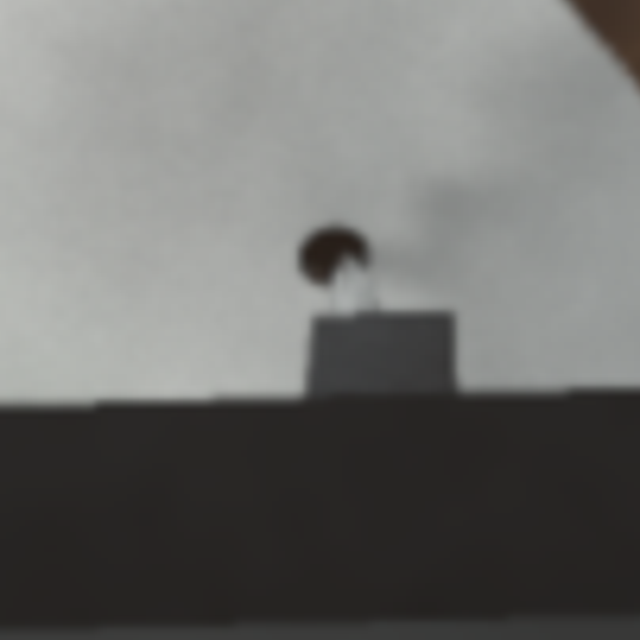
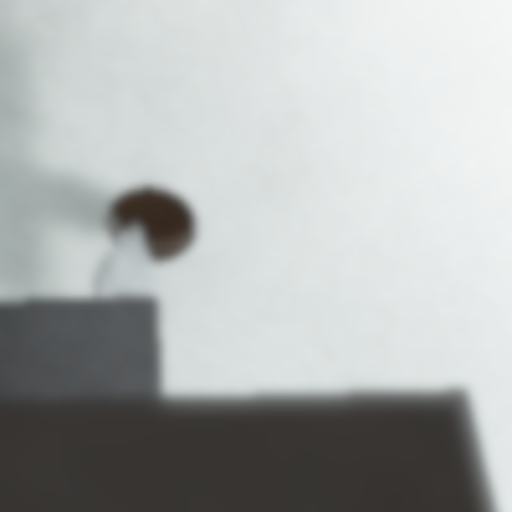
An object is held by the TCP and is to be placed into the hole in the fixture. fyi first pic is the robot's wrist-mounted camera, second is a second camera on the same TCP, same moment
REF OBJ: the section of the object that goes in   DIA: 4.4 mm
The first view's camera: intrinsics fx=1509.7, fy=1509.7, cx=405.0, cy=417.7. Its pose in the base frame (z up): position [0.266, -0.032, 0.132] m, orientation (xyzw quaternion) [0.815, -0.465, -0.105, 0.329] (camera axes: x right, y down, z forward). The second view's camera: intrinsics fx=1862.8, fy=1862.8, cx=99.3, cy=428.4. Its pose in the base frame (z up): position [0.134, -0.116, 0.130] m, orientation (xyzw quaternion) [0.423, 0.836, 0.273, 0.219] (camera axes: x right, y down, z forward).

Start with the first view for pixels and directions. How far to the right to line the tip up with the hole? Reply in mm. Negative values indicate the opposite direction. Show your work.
Tip at (346, 256), hole at (334, 257)
Gap along the axis ≈ 0.2 mm
Pushed straight in, it lands at (346, 255)
Its miss has a component of 12.4 px to the right
Scale that way ≈ 10.83 px/mm
Offset = 12.4 / 10.83 = 1.1 mm
Answer: -1.1
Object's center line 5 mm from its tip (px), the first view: (352, 287)
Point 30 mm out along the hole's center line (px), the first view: (372, 472)
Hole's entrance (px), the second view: (151, 225)
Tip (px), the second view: (136, 226)
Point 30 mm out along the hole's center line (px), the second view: (96, 493)
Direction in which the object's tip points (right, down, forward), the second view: [0.14, -0.64, 0.76]
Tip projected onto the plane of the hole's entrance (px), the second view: (136, 225)
